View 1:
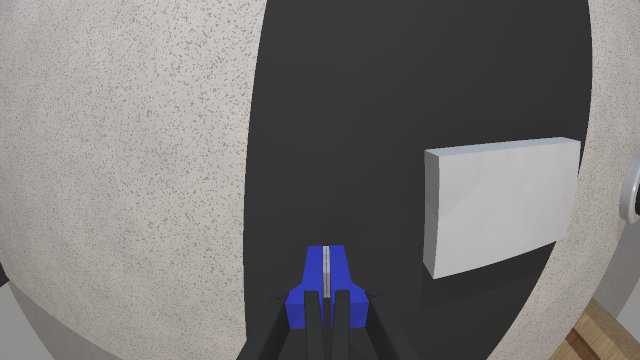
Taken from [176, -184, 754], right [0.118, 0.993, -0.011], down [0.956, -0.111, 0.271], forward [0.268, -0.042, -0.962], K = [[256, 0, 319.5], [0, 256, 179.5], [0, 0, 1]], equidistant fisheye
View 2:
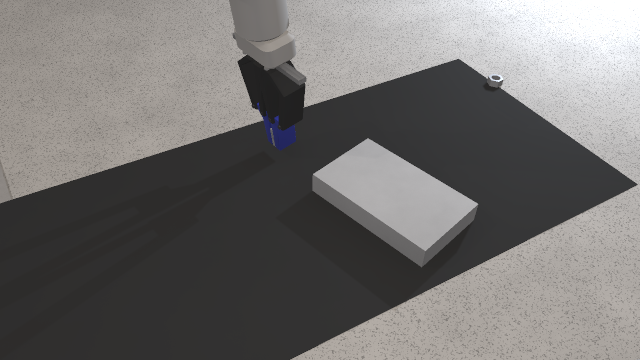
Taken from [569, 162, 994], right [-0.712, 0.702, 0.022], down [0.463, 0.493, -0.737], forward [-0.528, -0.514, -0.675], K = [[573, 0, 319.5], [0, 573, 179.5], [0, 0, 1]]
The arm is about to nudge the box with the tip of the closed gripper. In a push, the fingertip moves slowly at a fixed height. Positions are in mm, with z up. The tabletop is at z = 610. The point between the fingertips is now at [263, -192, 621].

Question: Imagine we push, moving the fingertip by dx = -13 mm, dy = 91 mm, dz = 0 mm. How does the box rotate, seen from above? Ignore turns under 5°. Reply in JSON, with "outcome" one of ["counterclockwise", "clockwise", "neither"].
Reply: {"outcome": "neither"}
